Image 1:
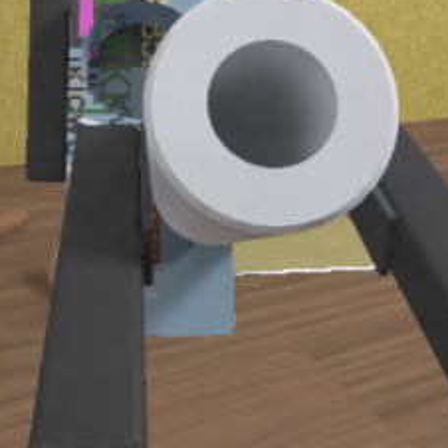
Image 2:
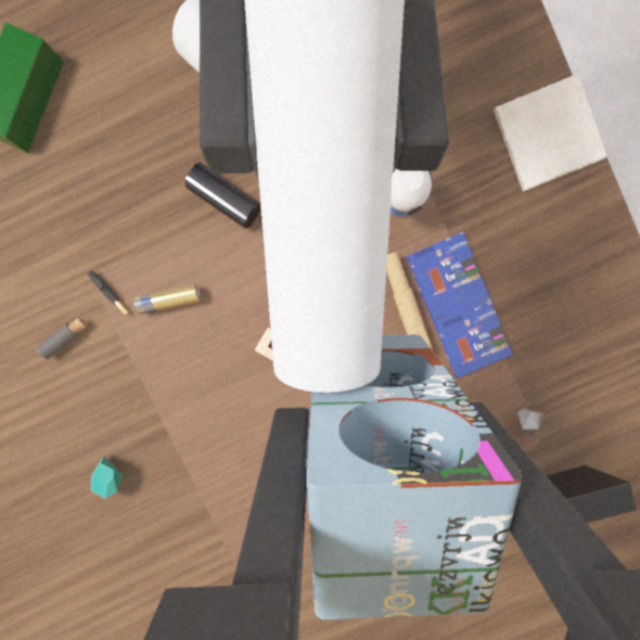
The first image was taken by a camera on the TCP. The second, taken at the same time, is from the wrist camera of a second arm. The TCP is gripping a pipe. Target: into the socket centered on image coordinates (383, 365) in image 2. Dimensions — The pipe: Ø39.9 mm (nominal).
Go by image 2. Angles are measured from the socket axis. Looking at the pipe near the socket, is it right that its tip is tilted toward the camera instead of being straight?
No
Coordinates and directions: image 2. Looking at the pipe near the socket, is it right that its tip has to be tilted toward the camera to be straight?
Yes
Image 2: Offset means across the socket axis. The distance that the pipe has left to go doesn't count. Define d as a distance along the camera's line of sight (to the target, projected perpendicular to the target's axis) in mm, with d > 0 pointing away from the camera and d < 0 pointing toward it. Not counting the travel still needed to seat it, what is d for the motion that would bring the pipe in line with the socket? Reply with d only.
9.8
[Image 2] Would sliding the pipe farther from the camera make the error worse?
No
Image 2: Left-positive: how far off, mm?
22.2 mm
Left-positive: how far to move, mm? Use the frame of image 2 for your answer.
-22.2 mm
